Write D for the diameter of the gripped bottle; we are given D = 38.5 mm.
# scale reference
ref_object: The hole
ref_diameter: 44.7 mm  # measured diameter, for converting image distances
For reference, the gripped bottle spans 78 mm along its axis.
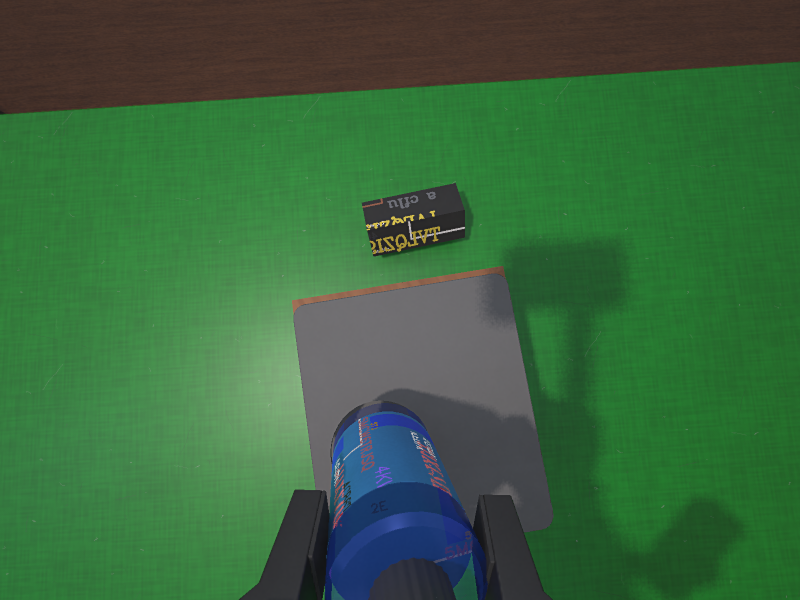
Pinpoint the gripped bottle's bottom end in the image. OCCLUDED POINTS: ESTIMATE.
[381, 447]
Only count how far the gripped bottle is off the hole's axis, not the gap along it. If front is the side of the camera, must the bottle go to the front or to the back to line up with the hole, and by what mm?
To the back, 6.8 mm.
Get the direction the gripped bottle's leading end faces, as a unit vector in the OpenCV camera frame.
[-0.14, -0.12, 0.98]
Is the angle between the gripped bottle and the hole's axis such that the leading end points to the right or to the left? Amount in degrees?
12° left
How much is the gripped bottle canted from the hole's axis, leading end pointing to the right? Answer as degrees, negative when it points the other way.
-12
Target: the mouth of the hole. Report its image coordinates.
[380, 452]
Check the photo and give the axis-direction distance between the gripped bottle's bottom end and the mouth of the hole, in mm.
16.7
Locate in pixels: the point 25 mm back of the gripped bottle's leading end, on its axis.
[389, 485]
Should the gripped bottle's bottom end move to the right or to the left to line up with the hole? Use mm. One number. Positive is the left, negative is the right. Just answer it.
0.1
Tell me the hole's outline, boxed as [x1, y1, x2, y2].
[330, 400, 430, 505]
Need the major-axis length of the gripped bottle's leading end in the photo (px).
87
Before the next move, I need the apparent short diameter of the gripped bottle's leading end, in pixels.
79
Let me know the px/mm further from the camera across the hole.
2.3
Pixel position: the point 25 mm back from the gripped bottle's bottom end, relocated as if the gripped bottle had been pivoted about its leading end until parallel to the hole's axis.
[377, 468]
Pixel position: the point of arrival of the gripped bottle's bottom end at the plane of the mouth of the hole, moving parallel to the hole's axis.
[384, 436]
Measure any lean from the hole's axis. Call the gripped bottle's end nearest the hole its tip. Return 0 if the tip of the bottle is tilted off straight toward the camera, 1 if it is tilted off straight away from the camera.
0
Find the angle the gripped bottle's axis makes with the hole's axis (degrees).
16
